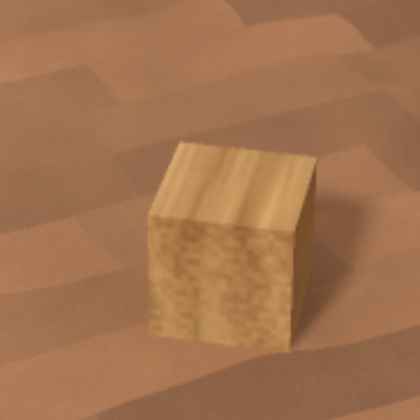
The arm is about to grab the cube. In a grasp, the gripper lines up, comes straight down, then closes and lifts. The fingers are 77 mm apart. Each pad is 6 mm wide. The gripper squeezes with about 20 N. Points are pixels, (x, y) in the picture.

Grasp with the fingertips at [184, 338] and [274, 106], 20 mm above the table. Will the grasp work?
Yes
